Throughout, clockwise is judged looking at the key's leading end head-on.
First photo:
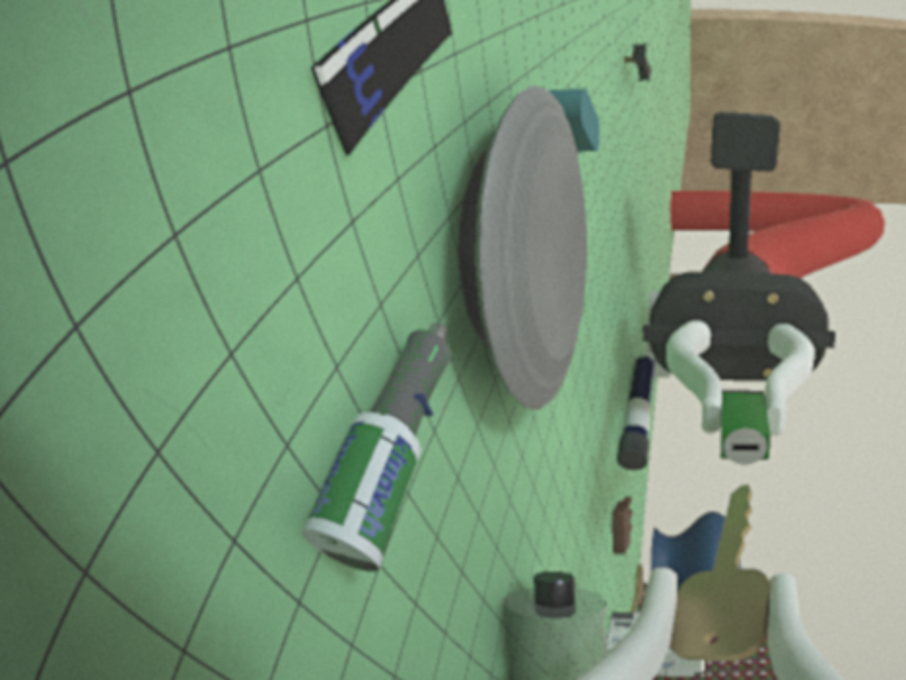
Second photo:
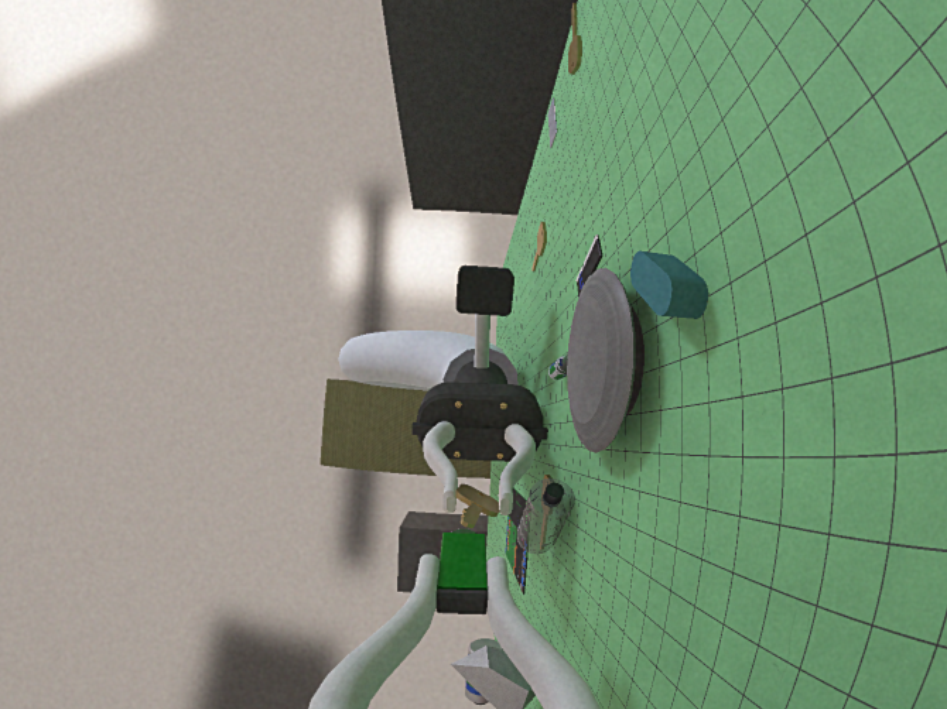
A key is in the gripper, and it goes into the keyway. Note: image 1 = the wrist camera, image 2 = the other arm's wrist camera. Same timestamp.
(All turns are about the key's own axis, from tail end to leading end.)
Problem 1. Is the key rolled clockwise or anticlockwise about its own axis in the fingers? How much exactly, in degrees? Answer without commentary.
Clockwise, 26°

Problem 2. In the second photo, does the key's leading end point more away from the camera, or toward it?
Toward
